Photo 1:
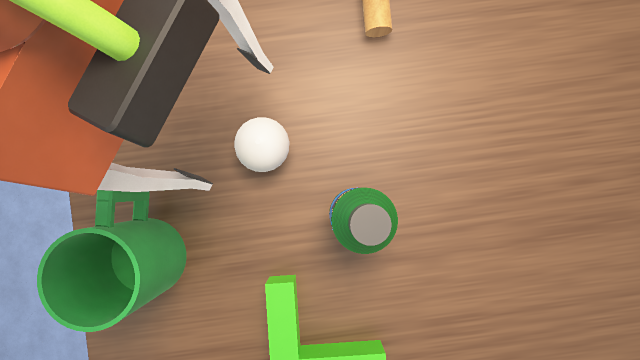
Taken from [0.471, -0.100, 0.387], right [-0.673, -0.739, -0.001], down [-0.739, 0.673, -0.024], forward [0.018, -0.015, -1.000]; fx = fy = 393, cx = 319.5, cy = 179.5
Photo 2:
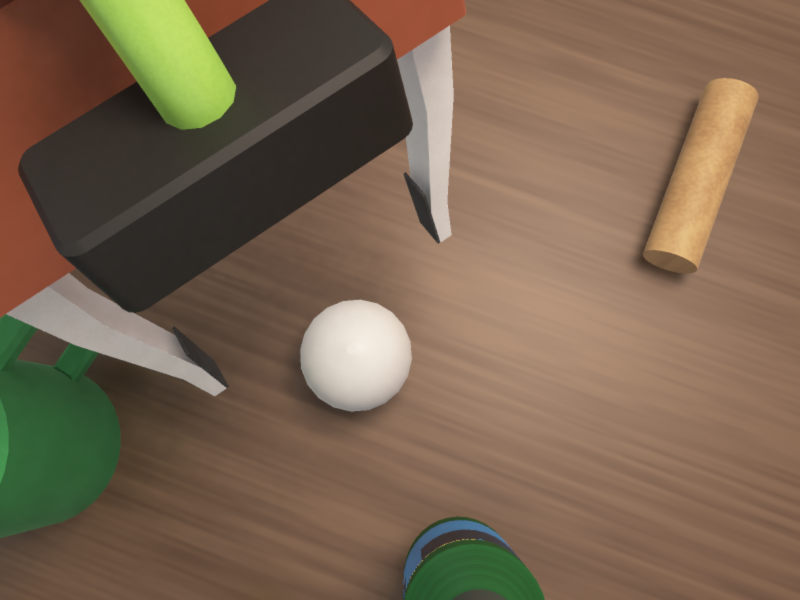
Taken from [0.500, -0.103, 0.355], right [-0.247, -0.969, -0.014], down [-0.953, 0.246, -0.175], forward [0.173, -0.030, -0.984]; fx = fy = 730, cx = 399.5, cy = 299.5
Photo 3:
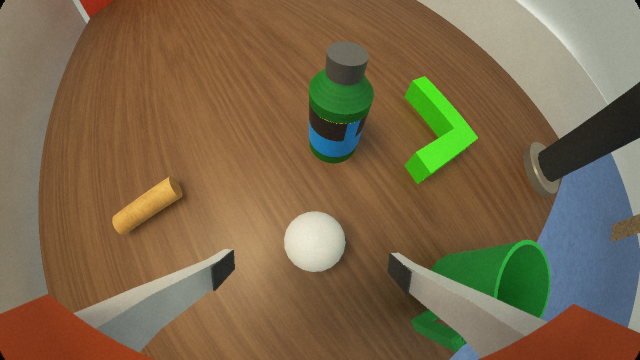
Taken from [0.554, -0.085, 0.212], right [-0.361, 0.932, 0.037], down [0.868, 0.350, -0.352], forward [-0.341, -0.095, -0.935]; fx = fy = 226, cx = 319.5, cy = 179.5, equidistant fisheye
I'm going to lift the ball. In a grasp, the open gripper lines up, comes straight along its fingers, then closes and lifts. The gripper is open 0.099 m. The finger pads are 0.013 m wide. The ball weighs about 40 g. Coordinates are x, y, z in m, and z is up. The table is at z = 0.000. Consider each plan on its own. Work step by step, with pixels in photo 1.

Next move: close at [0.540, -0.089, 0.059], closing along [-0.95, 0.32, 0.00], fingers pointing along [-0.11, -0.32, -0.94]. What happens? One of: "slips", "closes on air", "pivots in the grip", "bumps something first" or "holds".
Open fingertips: [231, 83] and [278, 192]
Their height above the table: 0.059 m
Way in: clear.
Between the pads: nothing. They close 0.008 m short of it.
Answer: closes on air

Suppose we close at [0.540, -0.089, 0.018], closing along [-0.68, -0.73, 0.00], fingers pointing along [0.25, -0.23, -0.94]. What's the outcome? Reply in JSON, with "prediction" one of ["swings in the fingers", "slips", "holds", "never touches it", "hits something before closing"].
Open fingertips: [210, 142] and [315, 143]
Their height above the table: 0.018 m
Way in: clear.
The fingers overlap it by 0.033 m from their tips.
Width at the pads: 0.049 m
Once gripped, the pads press on it head-on.
Weight: about 40 g
Center of mass: [262, 144]
The pads can hold that.
Answer: {"prediction": "holds"}

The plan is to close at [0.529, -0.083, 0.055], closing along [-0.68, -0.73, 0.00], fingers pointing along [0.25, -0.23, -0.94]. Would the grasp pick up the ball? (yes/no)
Open fingertips: [201, 152] and [318, 153]
Their height above the table: 0.055 m
Way in: clear.
Between the pads: nothing. They close 0.006 m short of it.
Answer: no
